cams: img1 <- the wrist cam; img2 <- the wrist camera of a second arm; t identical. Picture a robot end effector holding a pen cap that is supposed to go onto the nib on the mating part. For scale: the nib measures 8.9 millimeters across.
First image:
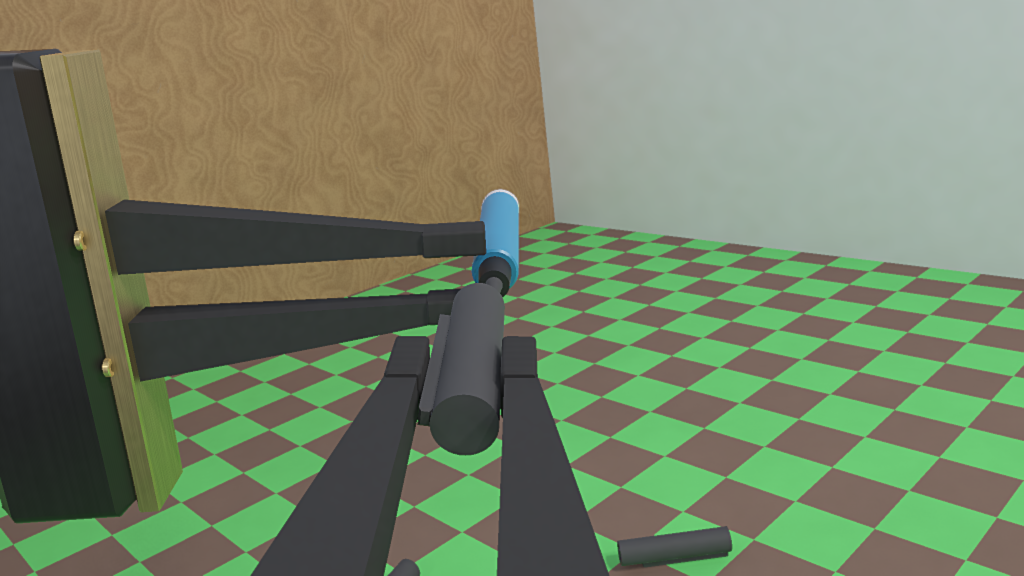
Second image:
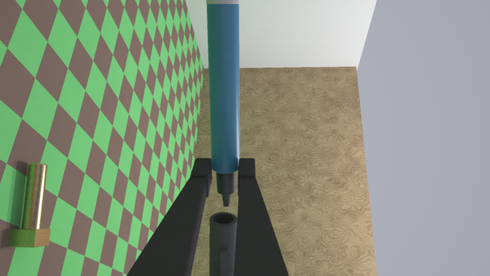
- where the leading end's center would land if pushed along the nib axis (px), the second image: (223, 208)
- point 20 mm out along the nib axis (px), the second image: (227, 243)
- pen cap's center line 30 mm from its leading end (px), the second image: (222, 275)
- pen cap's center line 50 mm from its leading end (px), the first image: (466, 409)
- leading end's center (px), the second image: (223, 218)
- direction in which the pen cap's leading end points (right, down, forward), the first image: [0.01, -0.36, 0.93]
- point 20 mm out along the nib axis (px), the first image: (490, 325)
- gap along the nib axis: 4.7 mm

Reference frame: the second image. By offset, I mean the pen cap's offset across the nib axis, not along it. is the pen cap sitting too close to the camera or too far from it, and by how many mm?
too close to the camera, 3.3 mm
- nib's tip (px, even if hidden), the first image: (493, 295)
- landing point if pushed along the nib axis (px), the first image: (479, 299)

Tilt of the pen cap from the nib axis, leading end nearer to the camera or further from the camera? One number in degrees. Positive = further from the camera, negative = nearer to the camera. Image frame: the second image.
0
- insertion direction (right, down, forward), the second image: [0.00, -0.95, -0.31]
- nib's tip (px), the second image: (226, 205)

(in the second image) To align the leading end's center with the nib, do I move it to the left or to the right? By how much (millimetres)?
right, 1.4 mm

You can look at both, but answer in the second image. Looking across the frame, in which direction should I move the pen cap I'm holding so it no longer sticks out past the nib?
To the right.

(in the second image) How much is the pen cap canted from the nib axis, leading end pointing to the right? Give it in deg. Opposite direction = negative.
2

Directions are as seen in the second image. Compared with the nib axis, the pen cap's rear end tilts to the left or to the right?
left
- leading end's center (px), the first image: (478, 306)
